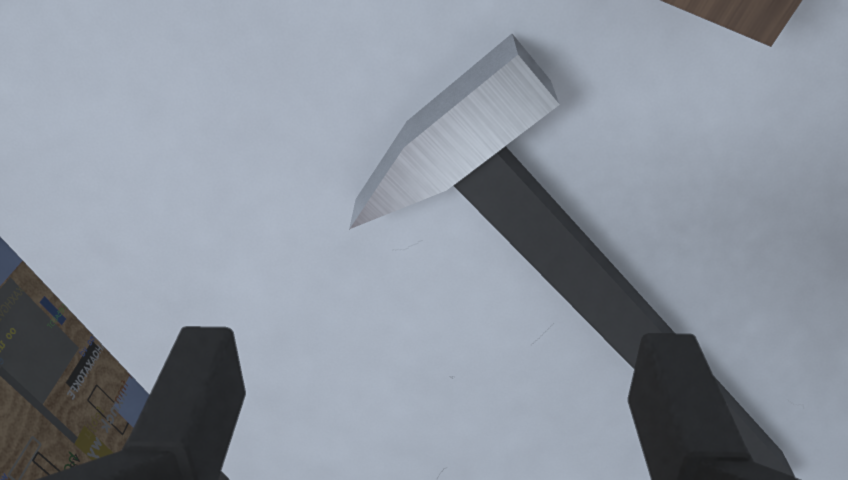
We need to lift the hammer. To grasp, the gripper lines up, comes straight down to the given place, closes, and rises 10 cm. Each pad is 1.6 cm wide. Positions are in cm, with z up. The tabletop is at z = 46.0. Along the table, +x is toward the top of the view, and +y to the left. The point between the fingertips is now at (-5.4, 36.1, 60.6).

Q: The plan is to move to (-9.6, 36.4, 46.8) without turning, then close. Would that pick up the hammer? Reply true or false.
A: false

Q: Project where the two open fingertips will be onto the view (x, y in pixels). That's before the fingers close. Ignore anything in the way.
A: (333, 194) and (526, 196)

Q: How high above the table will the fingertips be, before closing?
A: 0.8 cm

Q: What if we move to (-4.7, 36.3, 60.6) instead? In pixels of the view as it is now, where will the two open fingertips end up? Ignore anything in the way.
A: (225, 333) and (630, 339)

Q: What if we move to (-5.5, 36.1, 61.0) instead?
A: (236, 377) and (637, 384)
